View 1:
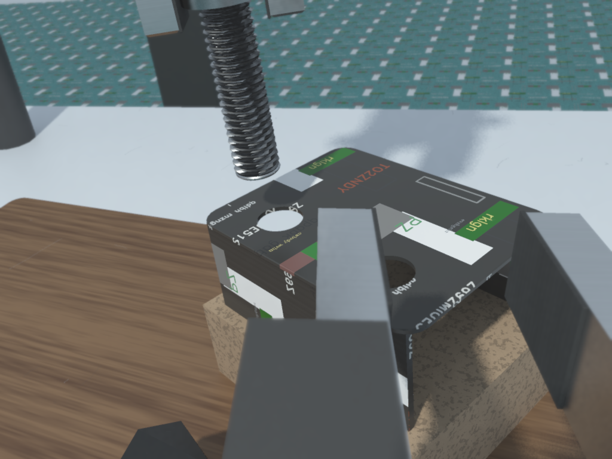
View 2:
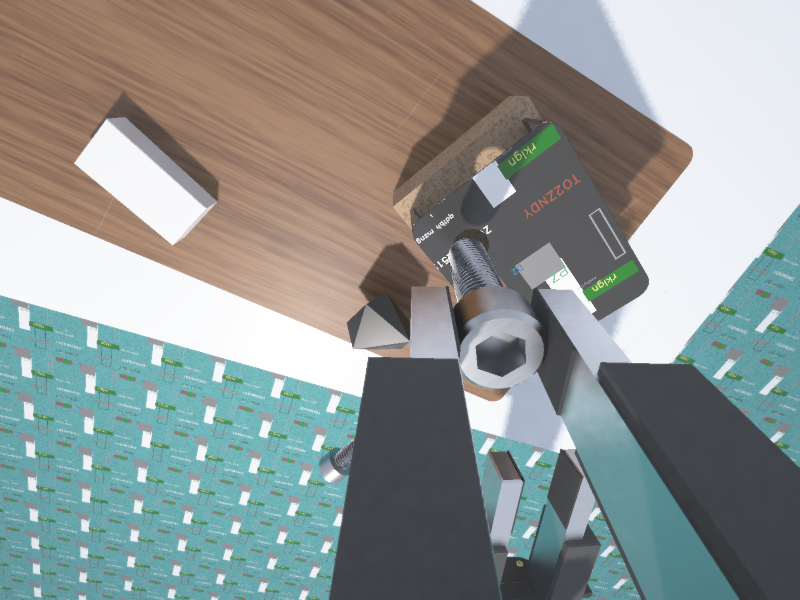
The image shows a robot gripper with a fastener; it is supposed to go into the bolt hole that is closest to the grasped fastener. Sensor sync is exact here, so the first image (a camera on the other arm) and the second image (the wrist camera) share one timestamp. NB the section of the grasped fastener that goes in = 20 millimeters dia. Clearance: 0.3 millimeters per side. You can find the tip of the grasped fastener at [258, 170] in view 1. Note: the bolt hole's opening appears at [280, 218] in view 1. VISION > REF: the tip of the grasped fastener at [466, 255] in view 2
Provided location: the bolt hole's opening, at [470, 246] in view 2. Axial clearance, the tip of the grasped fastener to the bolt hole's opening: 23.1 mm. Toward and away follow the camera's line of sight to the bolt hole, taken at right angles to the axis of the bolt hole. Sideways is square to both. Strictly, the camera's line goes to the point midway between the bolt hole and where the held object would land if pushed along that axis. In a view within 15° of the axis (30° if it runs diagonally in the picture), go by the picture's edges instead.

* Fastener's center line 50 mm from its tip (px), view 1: [234, 54]
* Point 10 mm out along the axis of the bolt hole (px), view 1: [277, 198]
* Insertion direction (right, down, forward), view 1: [0.11, 0.84, 0.53]
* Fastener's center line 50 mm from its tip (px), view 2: [481, 298]
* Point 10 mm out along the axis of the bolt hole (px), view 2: [473, 252]
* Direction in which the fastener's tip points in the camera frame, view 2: [0.02, -0.45, 0.89]
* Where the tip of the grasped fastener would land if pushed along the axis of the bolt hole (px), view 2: [460, 240]
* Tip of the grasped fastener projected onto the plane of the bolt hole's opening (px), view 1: [265, 216]
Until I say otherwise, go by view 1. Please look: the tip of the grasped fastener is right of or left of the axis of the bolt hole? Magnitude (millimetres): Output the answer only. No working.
Left, 6 mm
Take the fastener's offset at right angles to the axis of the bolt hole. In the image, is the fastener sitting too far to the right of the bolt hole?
No
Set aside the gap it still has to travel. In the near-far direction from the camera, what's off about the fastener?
It's too far from the camera.
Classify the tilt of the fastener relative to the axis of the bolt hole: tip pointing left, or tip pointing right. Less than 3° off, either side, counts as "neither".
neither
